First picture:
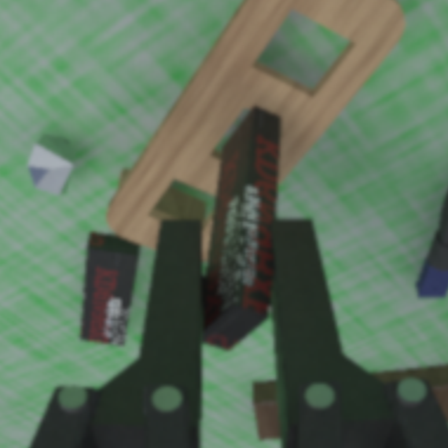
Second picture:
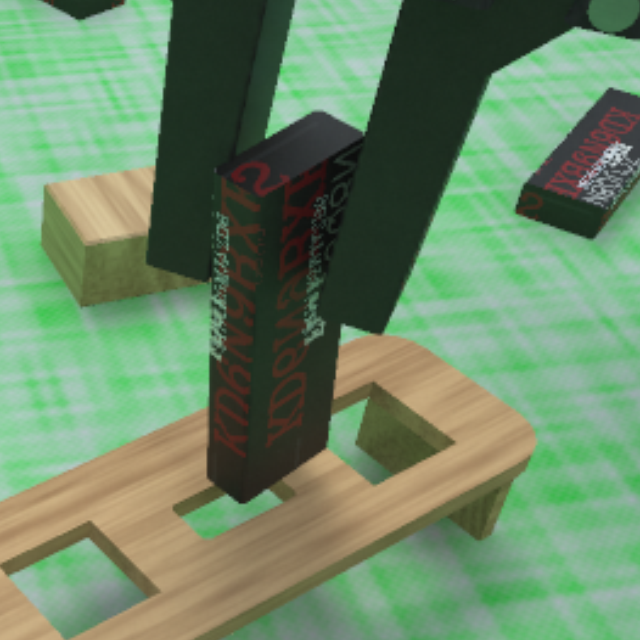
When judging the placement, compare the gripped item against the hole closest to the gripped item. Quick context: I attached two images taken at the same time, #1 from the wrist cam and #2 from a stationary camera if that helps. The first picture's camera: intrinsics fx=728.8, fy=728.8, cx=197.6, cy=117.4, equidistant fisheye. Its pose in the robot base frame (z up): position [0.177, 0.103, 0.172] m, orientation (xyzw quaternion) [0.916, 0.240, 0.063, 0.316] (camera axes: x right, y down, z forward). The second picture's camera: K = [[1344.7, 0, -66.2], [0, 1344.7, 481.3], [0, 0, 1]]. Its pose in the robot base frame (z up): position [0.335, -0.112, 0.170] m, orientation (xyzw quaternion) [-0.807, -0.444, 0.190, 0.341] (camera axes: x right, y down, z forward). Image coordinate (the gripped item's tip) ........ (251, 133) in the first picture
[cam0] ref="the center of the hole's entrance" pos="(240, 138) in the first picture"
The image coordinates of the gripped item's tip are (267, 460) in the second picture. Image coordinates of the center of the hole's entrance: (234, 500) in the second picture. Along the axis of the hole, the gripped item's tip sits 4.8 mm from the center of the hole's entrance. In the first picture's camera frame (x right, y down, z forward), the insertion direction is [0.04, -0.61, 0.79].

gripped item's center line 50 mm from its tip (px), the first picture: (233, 309)
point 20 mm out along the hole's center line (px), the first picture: (241, 192)
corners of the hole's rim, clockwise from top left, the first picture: (244, 106), (273, 120), (236, 167), (208, 155)
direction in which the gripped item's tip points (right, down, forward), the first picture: [0.12, -0.69, 0.71]
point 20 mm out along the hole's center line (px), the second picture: (256, 399)
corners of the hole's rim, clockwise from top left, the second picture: (169, 507), (260, 462), (298, 494), (206, 541)
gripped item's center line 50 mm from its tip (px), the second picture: (287, 183)
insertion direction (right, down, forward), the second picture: [0.00, 0.72, 0.70]
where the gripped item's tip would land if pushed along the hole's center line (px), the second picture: (261, 483)
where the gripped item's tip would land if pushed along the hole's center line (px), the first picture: (250, 121)
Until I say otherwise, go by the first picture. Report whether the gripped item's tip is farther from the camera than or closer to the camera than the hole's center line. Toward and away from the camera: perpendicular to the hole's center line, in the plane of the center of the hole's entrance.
closer
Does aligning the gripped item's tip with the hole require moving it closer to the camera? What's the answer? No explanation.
no
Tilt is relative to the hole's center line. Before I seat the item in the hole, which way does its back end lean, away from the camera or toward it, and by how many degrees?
Away from the camera, by 6.4 degrees.
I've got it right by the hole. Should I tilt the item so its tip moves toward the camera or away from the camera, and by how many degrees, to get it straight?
Tip away from the camera, 6.4°
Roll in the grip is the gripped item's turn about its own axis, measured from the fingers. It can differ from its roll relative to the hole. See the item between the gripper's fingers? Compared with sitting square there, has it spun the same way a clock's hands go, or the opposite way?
It has spun the same way as a clock's hands, by 26.8°.
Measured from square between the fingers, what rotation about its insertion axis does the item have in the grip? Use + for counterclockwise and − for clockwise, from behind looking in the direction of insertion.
-26.8°
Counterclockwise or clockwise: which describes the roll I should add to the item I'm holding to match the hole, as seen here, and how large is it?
Clockwise, 3.0°.
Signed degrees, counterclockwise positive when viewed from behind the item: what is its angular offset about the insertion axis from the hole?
+3.0
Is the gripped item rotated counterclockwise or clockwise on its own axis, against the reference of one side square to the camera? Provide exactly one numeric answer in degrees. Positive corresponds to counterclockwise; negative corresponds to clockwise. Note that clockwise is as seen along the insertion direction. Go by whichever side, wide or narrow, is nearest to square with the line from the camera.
-24.3
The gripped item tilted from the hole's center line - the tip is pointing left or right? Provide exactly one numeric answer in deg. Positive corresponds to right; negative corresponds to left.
5.1
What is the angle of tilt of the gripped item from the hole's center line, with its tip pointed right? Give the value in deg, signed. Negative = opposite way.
5.1
